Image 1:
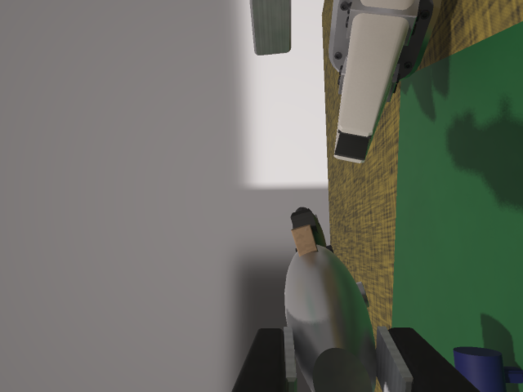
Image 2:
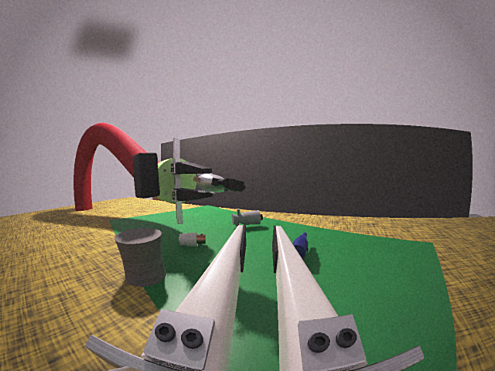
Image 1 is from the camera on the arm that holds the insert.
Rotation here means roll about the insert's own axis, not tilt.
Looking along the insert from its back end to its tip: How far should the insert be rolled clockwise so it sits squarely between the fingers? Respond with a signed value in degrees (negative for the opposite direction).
16
